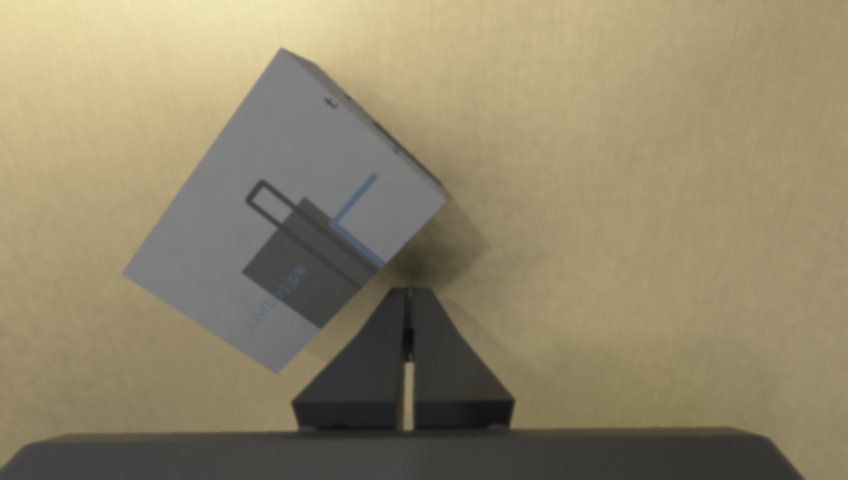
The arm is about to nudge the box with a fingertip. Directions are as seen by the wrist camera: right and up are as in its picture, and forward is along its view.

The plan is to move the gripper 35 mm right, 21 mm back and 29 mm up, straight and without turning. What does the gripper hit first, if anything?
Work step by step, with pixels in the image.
Path of the gripper's tip: (411, 303) to (527, 220)
Height above the table: 10 mm to 20 mm
Nothing is in the way.
Answer: Nothing
